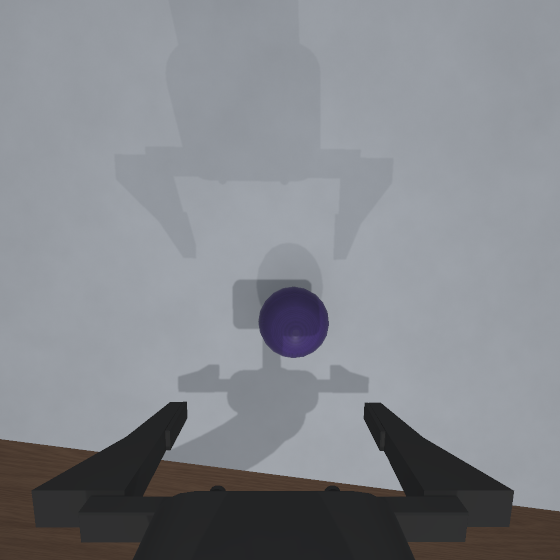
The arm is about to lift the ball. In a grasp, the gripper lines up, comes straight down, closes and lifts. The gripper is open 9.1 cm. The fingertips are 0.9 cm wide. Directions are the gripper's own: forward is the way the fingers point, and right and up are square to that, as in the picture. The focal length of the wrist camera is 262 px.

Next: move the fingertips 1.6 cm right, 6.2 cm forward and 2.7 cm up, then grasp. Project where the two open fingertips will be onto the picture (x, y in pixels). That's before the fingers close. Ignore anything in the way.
(236, 323) and (359, 324)

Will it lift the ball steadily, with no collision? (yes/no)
yes
